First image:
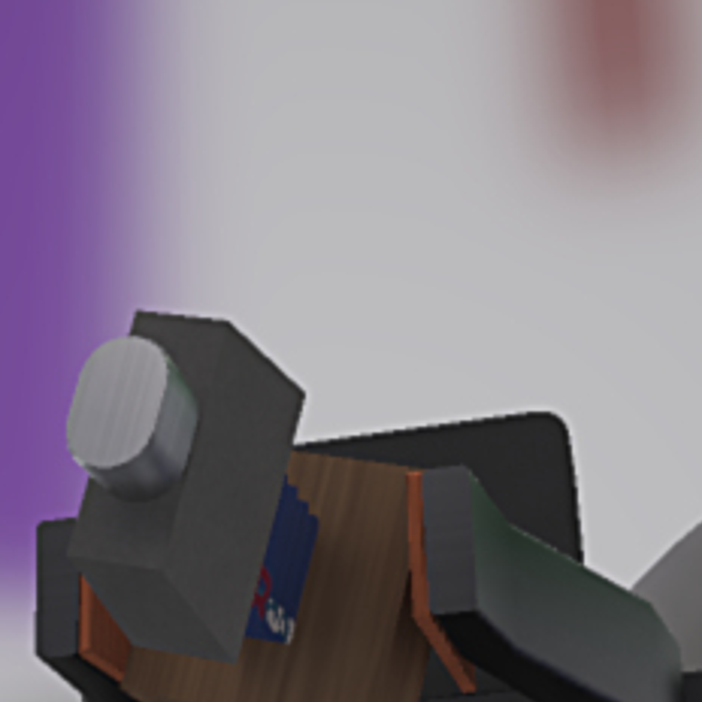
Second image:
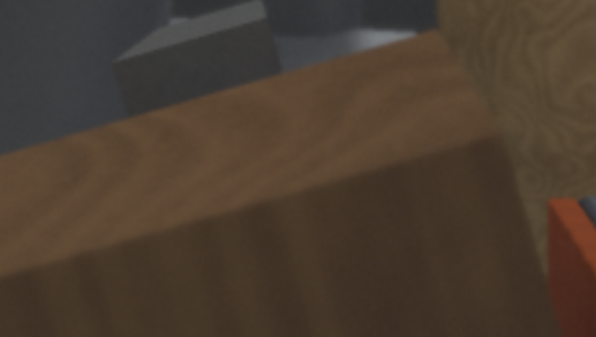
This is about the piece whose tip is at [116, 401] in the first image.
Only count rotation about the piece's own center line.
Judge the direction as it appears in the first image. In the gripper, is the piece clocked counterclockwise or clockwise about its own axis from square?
clockwise

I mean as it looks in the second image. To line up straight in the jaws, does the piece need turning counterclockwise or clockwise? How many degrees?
clockwise, 16°

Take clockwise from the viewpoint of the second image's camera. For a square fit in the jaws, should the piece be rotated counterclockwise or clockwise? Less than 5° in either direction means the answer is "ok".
clockwise
